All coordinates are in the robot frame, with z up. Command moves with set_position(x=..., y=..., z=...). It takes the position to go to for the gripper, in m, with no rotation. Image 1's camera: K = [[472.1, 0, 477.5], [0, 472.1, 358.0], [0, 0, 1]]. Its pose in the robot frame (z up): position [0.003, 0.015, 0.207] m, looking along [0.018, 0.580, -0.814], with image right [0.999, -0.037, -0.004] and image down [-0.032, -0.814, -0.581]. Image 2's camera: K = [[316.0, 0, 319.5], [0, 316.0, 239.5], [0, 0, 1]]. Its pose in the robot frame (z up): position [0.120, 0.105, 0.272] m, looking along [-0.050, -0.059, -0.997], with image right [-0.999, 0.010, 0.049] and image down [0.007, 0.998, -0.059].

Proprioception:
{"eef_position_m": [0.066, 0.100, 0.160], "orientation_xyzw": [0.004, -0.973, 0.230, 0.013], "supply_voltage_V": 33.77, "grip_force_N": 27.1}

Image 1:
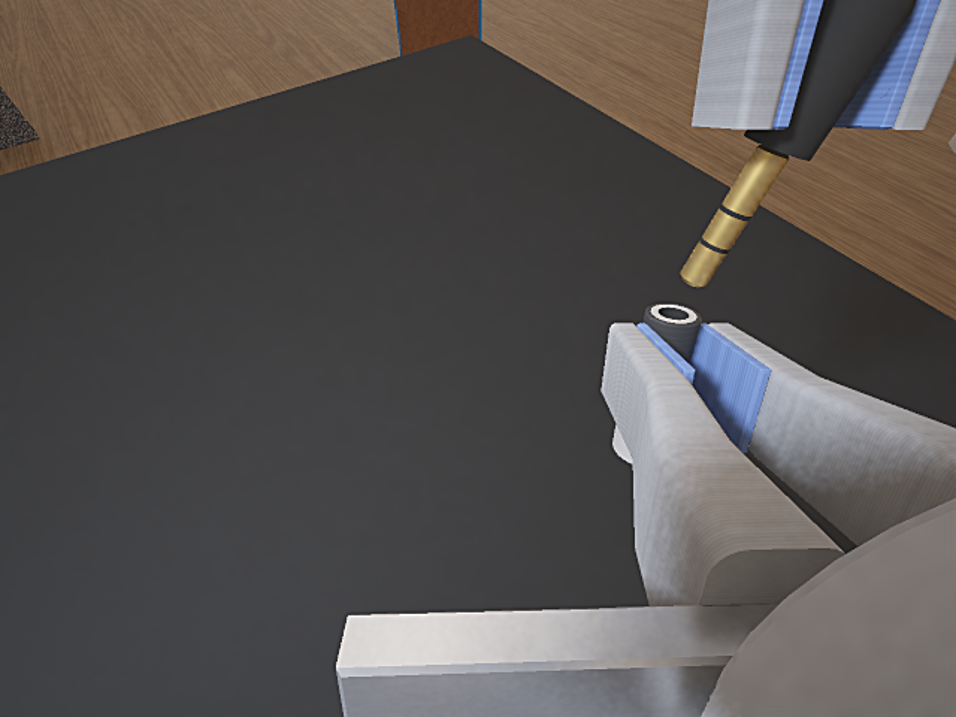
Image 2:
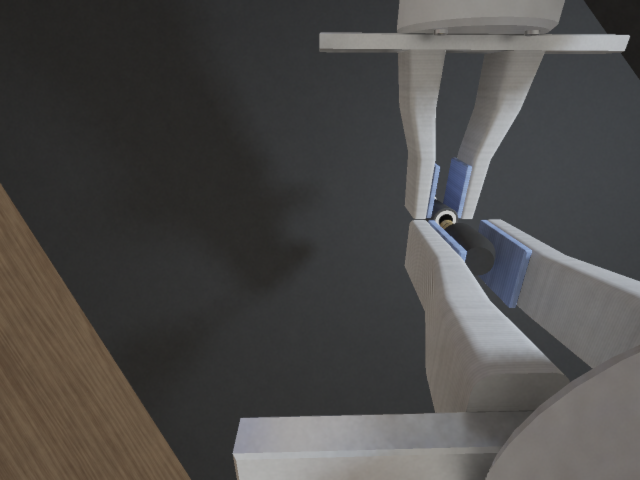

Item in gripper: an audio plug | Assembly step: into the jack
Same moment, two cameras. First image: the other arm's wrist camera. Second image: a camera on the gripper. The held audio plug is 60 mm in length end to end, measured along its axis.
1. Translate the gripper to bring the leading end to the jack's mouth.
set_position(x=0.063, y=0.097, z=0.153)

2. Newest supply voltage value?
33.77 V

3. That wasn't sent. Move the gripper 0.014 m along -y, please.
set_position(x=0.066, y=0.086, z=0.160)
